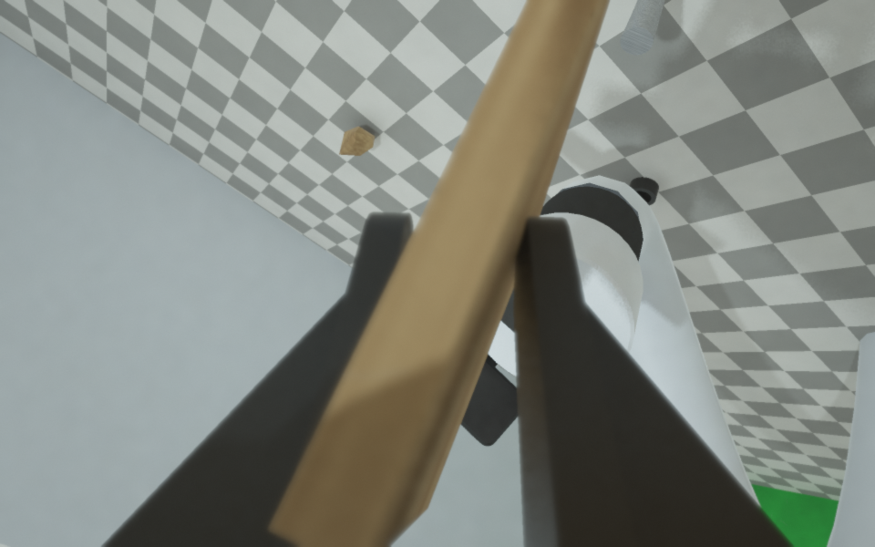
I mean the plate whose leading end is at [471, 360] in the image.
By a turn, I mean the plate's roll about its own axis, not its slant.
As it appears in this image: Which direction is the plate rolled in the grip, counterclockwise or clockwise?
clockwise
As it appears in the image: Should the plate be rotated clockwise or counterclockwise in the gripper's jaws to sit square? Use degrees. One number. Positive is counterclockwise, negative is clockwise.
19.8
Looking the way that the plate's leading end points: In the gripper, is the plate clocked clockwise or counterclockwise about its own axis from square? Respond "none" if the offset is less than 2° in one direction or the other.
clockwise
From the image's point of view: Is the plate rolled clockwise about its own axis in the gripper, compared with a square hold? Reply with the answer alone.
yes
